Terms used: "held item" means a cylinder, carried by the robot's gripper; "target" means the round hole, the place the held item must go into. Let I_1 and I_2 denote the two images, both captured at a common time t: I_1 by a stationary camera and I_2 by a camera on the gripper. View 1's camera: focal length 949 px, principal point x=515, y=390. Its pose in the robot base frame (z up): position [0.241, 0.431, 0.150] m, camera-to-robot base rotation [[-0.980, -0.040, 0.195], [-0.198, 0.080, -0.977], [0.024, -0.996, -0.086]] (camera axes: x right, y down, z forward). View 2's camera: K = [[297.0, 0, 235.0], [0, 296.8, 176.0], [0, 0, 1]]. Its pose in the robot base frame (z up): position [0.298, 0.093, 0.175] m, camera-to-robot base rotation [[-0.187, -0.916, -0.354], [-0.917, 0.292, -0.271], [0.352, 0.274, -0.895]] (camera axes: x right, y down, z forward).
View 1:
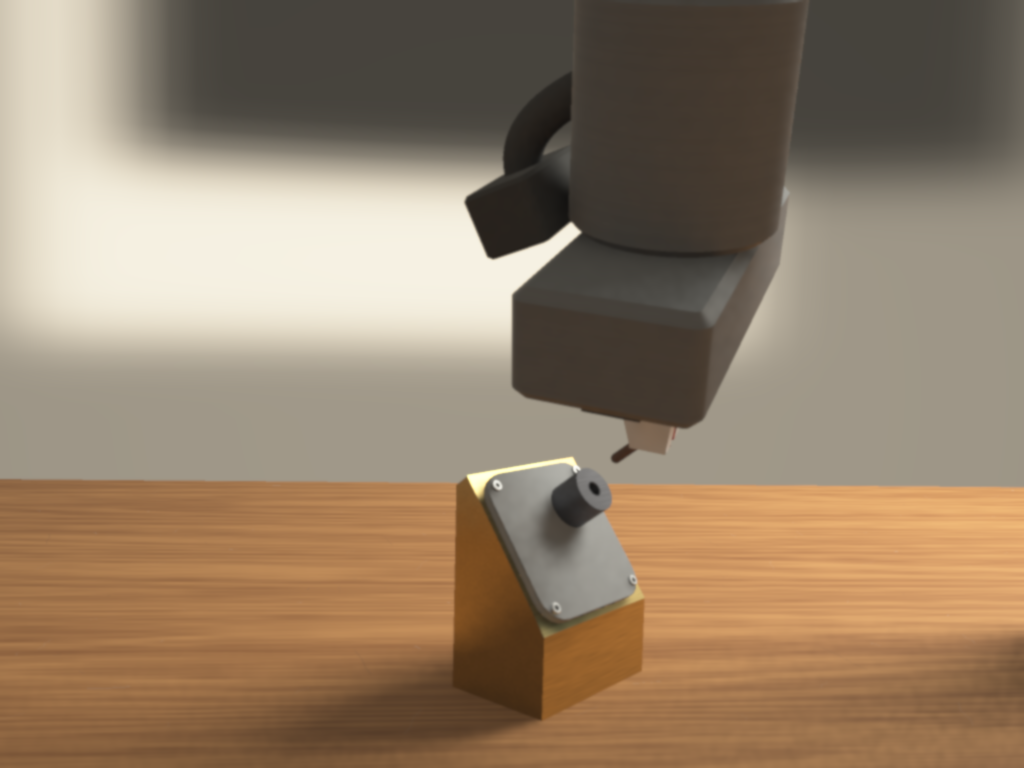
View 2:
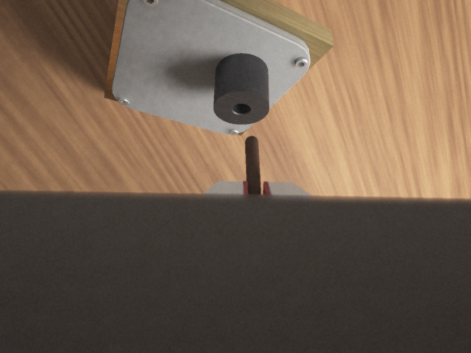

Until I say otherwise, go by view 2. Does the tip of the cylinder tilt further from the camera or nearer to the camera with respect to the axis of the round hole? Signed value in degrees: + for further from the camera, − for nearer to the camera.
-1.2
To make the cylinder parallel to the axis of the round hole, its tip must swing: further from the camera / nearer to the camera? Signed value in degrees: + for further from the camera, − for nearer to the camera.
1.2
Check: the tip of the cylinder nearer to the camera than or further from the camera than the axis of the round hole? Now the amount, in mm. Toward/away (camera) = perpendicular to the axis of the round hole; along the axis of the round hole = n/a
4.3 mm nearer
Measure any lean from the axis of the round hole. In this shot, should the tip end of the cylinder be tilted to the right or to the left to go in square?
It should be tilted to the right.
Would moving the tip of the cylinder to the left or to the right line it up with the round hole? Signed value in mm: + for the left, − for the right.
3.3
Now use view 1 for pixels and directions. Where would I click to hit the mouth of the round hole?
x=594, y=488
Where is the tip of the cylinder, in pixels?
x=612, y=460
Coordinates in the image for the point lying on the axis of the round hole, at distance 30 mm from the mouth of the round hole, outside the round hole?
x=647, y=451
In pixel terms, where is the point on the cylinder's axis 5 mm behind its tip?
x=621, y=454
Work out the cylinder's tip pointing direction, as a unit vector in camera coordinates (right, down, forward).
[-0.66, 0.53, 0.54]
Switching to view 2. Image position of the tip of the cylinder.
x=251, y=136
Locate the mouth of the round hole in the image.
x=241, y=109
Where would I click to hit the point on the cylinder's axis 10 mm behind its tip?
x=252, y=166
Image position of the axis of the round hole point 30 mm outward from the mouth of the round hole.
x=240, y=192
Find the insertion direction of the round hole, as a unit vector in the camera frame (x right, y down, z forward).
[0.02, -0.92, 0.39]
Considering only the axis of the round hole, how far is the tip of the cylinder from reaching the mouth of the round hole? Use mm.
13.2 mm
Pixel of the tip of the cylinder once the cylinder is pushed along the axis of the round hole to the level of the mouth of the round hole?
x=251, y=101
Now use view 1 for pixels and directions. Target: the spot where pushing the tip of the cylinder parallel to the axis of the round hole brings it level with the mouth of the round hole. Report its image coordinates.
x=589, y=476
